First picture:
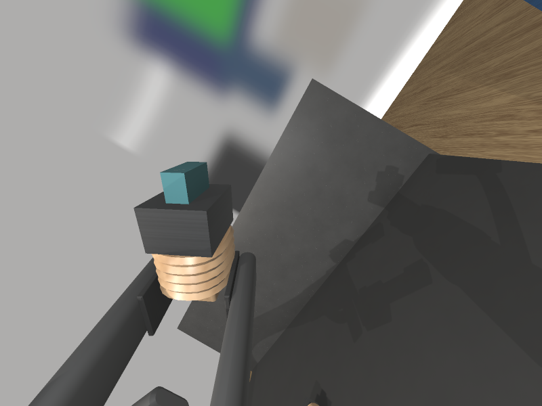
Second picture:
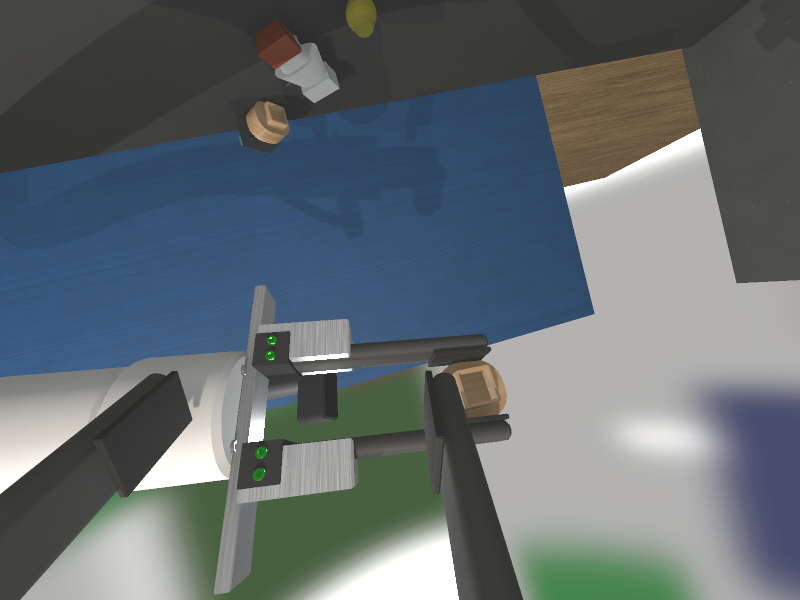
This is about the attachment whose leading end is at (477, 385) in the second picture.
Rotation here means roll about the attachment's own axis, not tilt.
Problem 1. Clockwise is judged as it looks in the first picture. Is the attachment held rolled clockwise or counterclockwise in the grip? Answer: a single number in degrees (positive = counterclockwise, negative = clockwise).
-6

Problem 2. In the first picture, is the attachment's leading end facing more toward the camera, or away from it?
Away

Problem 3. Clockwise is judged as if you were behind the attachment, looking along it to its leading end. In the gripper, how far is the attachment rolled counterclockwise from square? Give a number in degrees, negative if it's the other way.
-6

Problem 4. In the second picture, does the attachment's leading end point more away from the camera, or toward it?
Toward
